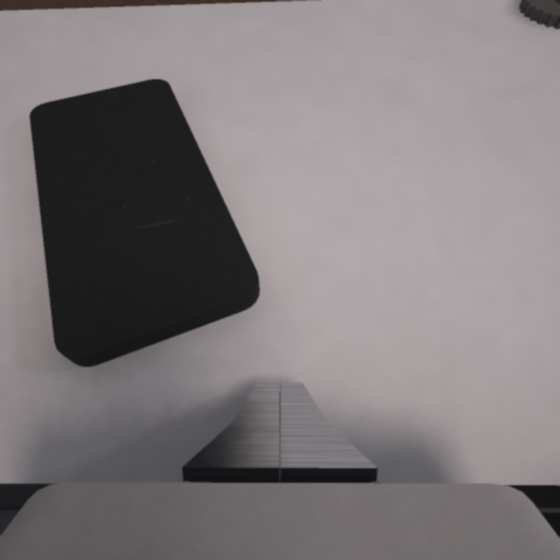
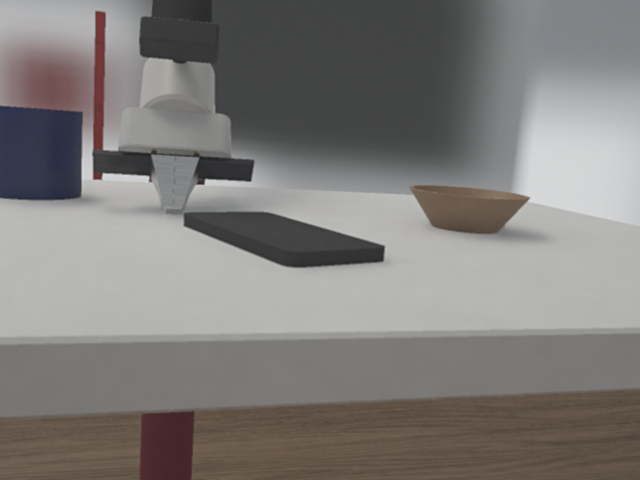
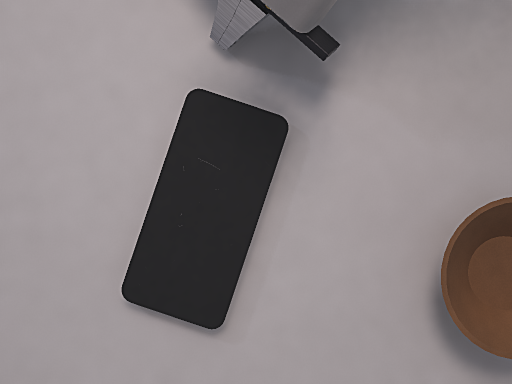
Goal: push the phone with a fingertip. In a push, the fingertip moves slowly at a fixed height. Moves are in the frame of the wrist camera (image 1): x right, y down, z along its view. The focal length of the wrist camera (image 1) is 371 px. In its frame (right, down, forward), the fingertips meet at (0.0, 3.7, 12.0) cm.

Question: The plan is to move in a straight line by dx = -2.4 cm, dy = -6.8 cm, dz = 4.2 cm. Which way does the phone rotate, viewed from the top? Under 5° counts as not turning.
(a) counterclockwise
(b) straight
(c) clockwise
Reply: a

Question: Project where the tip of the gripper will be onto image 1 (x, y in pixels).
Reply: (224, 208)

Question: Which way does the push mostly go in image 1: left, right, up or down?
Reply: up

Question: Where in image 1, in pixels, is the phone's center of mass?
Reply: (129, 189)
